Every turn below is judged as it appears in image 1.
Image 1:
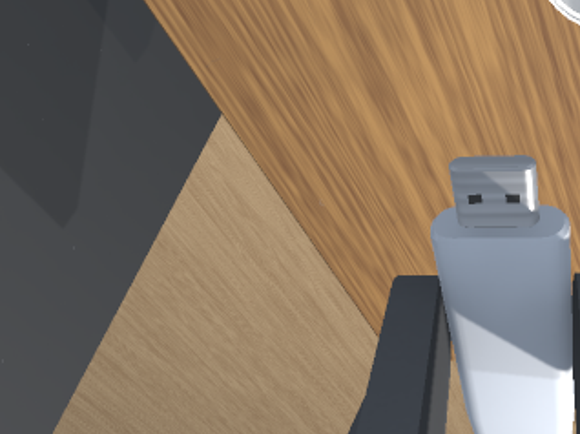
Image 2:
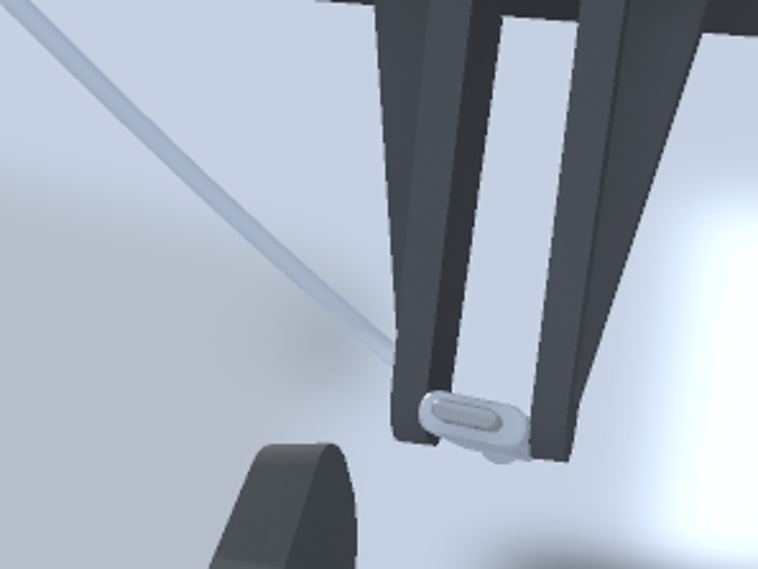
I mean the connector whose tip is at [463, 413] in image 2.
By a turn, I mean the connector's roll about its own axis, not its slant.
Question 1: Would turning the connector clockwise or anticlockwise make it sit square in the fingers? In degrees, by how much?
4° anticlockwise
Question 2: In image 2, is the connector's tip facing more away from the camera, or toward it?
toward
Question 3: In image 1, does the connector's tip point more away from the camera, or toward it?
toward
